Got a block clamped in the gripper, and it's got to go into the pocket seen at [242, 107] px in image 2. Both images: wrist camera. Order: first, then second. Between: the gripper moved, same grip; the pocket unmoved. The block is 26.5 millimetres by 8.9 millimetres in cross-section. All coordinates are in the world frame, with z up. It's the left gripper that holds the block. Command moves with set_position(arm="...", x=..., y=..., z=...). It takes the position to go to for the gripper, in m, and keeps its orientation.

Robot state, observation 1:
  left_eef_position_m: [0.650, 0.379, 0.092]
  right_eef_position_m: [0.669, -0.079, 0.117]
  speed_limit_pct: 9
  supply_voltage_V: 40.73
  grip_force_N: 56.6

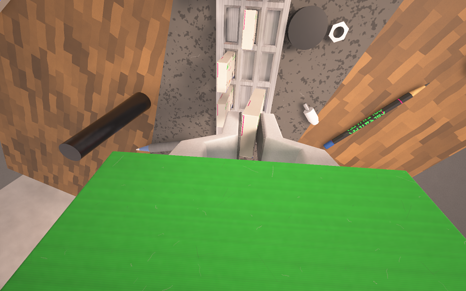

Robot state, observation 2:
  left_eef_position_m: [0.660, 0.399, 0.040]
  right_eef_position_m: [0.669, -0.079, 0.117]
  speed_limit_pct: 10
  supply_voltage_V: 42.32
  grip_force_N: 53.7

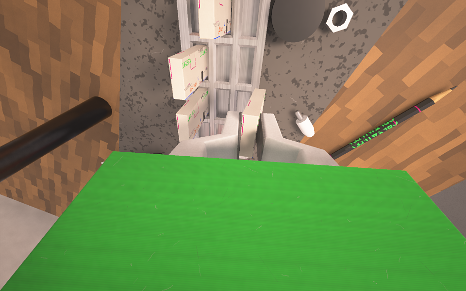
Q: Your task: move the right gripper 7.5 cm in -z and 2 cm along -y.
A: set_position(arm="right", x=0.669, y=-0.099, z=0.042)
